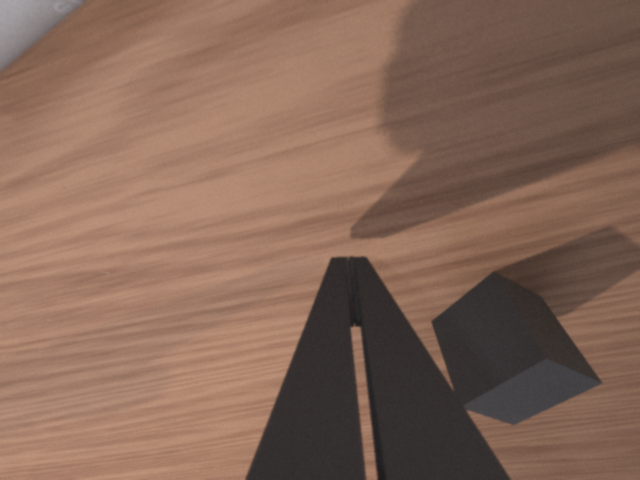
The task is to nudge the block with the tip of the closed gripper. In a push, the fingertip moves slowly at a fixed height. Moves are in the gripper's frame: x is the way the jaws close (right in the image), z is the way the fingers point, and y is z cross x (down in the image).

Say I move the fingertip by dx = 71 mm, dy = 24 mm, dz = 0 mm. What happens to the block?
It slides, and turns clockwise by about 35° (seen from above).

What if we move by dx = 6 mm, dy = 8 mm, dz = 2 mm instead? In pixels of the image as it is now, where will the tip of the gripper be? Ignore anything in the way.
(361, 270)

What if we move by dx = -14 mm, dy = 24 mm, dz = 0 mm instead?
(315, 301)

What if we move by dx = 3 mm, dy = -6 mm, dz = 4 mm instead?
(356, 241)
